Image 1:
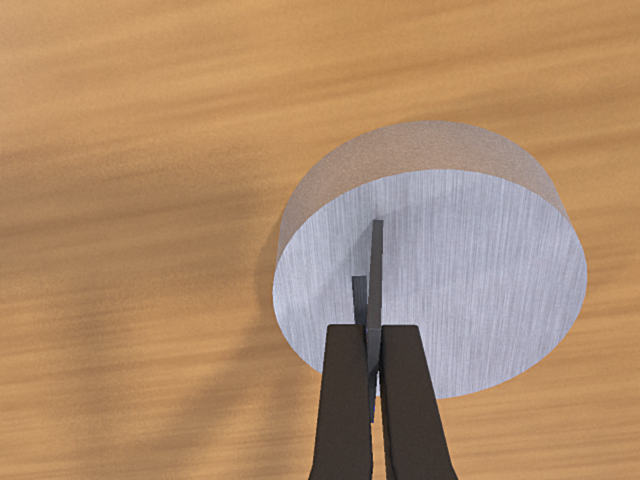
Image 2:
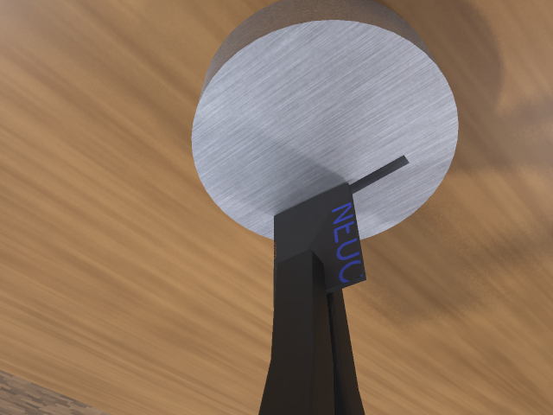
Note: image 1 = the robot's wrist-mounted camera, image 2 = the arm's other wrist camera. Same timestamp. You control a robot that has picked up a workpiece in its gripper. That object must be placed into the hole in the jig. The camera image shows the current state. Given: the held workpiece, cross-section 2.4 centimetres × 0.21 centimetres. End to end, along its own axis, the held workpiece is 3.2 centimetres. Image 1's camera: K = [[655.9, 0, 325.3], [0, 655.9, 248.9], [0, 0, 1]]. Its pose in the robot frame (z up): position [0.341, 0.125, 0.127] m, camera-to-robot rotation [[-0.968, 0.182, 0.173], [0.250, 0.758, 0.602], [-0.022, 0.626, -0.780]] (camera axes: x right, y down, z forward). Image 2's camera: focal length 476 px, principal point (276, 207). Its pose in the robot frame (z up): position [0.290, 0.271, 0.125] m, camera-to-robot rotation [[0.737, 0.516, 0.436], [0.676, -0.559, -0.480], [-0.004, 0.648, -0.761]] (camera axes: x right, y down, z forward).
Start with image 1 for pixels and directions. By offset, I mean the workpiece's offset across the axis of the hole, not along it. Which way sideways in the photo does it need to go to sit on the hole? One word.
left
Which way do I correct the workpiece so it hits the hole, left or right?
left
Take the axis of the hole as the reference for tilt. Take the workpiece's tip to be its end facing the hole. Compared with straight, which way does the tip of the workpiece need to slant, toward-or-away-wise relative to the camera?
Toward the camera
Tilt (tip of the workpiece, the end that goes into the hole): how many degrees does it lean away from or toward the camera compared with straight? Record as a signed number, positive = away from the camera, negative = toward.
2°
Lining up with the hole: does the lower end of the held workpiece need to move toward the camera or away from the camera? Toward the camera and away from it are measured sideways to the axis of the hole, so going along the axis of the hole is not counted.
Away
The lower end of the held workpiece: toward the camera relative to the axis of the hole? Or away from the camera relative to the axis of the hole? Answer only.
Toward
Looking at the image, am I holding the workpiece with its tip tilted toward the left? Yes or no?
No
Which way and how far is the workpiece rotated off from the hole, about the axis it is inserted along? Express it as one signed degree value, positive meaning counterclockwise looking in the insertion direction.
-5°
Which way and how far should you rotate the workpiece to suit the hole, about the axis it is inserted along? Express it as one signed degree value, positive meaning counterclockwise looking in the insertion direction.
+5°
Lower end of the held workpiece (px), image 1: (375, 265)
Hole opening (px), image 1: (361, 317)
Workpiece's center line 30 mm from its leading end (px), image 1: (371, 370)
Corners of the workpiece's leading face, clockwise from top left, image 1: (372, 218), (383, 219), (376, 308), (367, 307)
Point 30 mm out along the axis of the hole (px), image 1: (364, 426)
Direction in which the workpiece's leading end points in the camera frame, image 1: [0.08, -0.60, 0.80]
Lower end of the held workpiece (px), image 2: (311, 201)
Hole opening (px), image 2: (365, 181)
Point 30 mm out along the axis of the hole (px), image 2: (383, 261)
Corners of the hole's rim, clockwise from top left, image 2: (324, 199), (403, 154), (409, 162), (330, 206)
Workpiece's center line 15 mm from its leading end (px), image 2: (314, 240)
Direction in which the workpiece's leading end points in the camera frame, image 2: [0.00, -0.70, 0.72]
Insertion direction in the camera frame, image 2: [0.00, -0.65, 0.76]
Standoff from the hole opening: 0.6 mm
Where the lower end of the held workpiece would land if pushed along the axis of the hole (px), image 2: (311, 200)
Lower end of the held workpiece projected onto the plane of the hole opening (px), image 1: (374, 264)
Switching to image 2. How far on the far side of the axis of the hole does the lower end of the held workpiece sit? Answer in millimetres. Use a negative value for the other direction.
3.6
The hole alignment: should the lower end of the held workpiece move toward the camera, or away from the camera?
Toward
